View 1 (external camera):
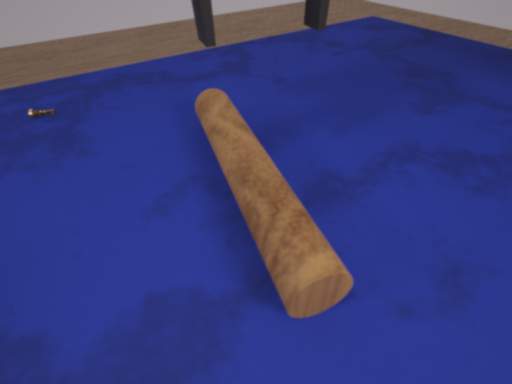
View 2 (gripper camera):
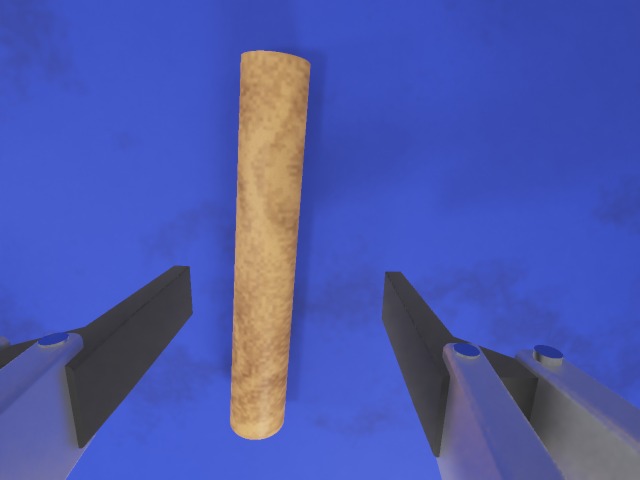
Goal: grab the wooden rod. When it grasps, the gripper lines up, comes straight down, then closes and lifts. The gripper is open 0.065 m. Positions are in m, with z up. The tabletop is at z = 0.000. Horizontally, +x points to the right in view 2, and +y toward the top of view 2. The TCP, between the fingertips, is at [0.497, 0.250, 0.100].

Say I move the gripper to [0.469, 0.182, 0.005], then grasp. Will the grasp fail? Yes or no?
No

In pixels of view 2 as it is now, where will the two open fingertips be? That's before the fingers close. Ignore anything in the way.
[211, 332] and [310, 335]
